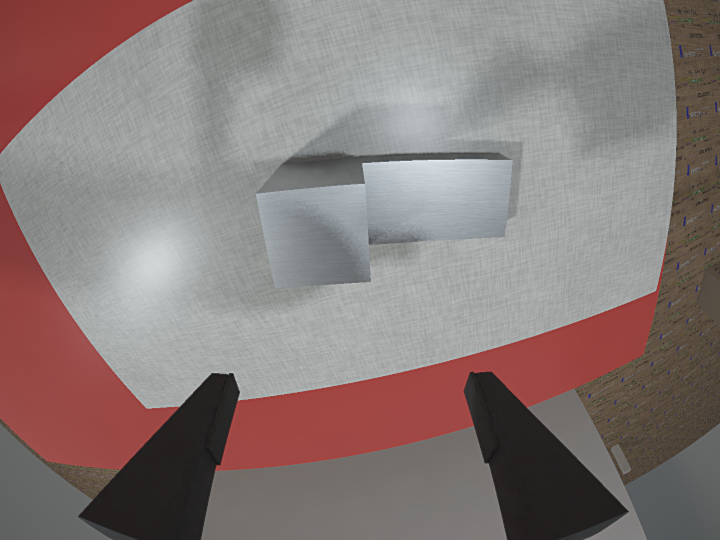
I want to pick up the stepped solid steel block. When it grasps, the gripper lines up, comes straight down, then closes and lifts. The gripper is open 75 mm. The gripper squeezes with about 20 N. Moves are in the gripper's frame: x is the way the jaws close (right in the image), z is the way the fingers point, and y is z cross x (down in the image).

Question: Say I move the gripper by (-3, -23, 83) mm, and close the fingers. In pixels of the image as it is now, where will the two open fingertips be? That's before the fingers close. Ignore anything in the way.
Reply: (268, 219) and (420, 219)

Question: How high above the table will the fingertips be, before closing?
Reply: 24 mm

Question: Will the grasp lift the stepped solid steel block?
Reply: Yes

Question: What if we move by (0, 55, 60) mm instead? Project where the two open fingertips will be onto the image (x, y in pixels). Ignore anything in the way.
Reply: (284, 366) and (418, 365)

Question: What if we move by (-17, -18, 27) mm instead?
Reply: (202, 289) and (409, 290)
